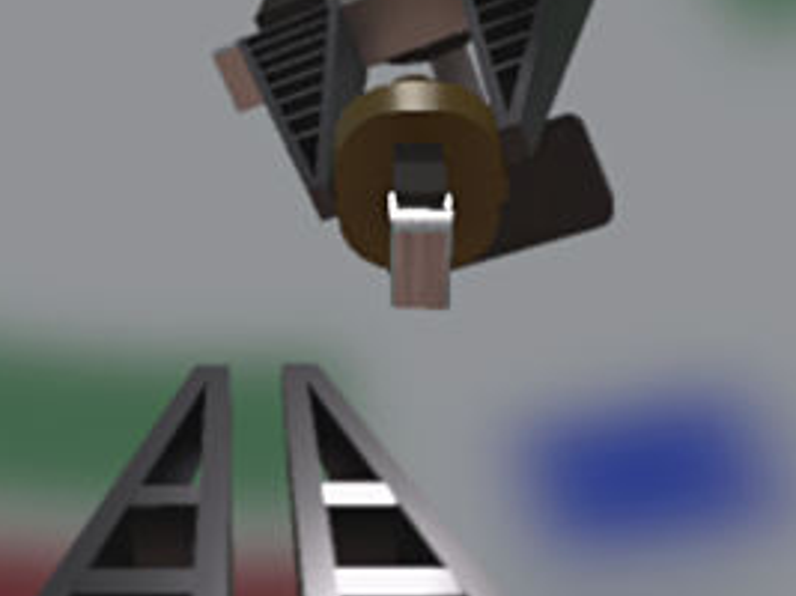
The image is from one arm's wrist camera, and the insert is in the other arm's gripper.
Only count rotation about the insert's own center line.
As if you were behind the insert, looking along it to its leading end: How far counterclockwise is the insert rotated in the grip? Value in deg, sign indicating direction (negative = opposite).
20
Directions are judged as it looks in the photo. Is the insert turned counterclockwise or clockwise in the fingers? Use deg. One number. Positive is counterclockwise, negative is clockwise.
-20
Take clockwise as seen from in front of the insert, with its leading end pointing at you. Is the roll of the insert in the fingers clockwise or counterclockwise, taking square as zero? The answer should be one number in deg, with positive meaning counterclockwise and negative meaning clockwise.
-20
